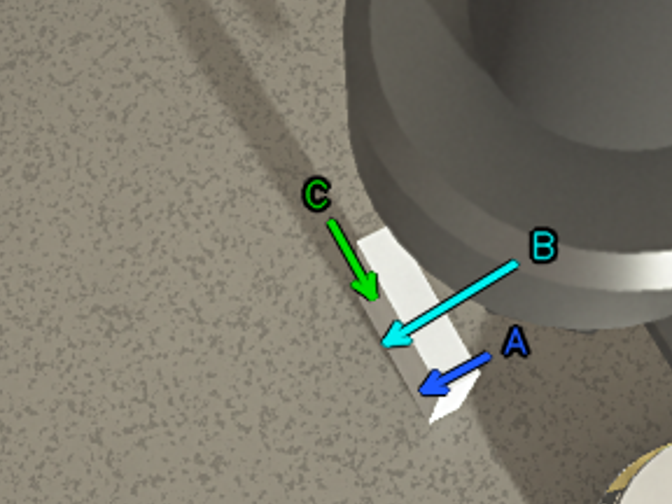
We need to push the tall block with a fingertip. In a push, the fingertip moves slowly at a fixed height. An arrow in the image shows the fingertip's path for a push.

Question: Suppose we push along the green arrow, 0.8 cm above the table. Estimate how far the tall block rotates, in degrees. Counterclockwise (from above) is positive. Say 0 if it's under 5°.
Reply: 0
